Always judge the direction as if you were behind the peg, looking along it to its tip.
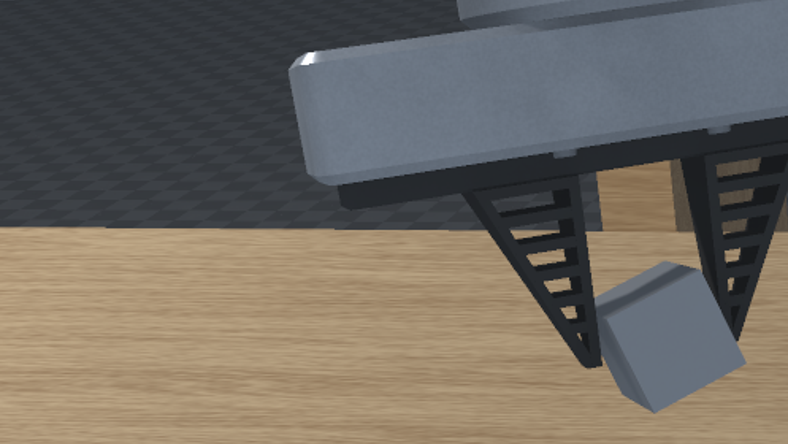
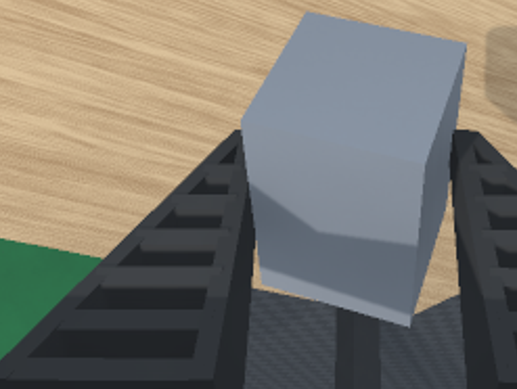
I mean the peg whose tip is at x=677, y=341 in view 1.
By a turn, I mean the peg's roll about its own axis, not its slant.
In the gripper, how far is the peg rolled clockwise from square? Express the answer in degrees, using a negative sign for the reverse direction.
18
